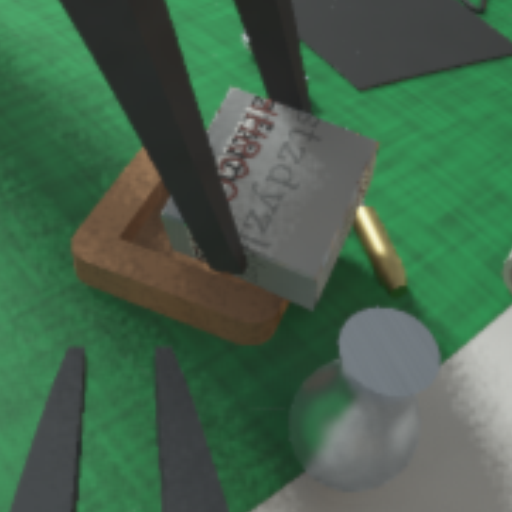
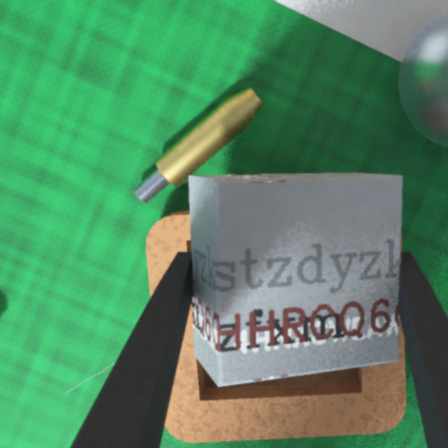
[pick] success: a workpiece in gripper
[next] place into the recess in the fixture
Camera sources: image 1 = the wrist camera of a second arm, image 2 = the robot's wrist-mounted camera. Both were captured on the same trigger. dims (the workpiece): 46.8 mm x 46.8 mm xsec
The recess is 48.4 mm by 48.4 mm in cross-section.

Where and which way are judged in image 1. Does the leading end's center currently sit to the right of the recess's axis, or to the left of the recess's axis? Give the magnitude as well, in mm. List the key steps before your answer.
Leading end at (273,216), recess at (218,214)
Gap along the axis ≈ 8.8 mm
Pushed straight in, it lands at (270,235)
Its miss has a component of 54.4 px to the right
Scale that way ≈ 3.1 px/mm
Offset = 54.4 / 3.1 = 17.5 mm
=> 17.5 mm right

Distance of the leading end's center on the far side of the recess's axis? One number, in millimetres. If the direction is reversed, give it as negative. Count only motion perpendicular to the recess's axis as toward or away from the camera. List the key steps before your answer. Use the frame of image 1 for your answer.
Image 1: leading end at (273,216), recess at (218,214)
Image 2: leading end at (275,260), recess at (276,318)
Let g be the gap along the axis, d the offset away from image 1's camera, and s the offset to the right in image 1
s ≈ 17.5 mm
In image 1 it looks 1.1 mm out along the axis: 0.71 g + 0.7 d - 0.04 s = 1.1
In image 2 it looks -1.8 mm across the axis (right is positive): -0.9 d - 0.43 s = -1.8
Solving: g = 8.8 mm, d = -6.4 mm
=> -6.4

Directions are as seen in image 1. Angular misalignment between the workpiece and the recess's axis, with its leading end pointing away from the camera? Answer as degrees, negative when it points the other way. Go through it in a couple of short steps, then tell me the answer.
If it were straight, the workpiece would be seen about 46° from end-on
It's seen about 25° from end-on
Its tail end leans 46 - 25 = 21° nearer to the camera, so its leading end points further from the camera
=> +21

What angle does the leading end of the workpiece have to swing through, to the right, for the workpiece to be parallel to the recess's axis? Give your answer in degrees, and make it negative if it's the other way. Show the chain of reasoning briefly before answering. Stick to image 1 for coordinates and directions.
Leading end at (273,216)
20 mm back along its center line: (272,186)
If it were straight, that would be at (281,167)
The difference has a component of 7.2 px to the left
At about 3.47 px/mm, that's 7.2 / 3.47 = 2.1 mm
Its tail end leans asin(2.1 / 20) = 6° that way, so its leading end points to the right
=> -6

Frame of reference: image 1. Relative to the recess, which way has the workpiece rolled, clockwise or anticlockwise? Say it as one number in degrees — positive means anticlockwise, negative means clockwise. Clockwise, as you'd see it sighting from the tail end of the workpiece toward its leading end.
-3

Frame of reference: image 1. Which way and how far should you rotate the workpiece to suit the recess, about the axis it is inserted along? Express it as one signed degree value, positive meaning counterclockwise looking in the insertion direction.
+3°
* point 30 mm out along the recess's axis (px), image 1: (224,142)
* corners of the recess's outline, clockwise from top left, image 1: (181,150), (310,193), (261,291), (117,238)
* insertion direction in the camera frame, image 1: [0.04, 0.56, 0.83]
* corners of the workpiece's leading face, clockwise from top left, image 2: (191,178), (351,176), (349,332), (196,350)
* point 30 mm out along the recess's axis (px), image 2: (272,352)
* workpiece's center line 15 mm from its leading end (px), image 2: (296,269)
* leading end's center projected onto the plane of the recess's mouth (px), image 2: (276,255)

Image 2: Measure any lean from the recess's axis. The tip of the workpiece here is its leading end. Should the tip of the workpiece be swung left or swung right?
It should be swung right.

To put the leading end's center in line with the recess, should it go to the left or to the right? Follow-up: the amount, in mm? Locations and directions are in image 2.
0.3 mm left
